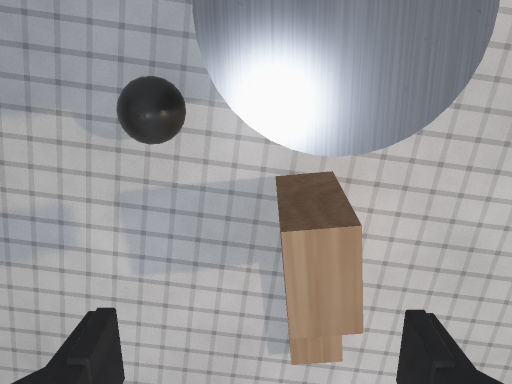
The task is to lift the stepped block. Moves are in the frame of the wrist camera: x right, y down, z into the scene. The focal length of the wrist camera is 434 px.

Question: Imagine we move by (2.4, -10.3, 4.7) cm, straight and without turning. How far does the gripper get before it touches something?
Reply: About 11.0 cm

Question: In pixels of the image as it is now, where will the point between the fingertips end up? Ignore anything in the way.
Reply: (320, 42)
